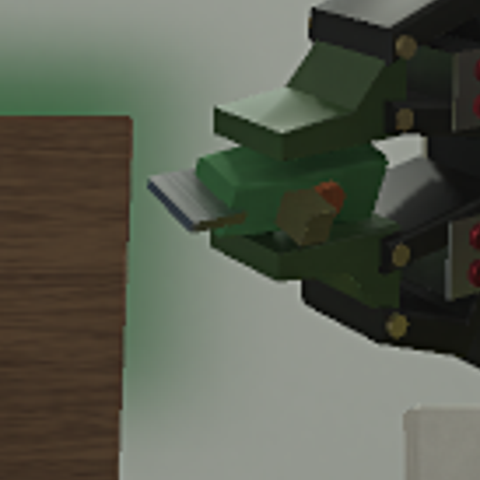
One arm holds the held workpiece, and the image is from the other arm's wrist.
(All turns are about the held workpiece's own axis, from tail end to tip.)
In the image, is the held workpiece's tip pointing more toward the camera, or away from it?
toward
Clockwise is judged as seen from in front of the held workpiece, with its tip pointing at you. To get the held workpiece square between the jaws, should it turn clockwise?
no
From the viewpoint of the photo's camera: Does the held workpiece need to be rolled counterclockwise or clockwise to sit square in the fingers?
counterclockwise
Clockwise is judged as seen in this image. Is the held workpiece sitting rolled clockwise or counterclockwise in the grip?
clockwise
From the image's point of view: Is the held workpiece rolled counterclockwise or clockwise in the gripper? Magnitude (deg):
clockwise, 19°
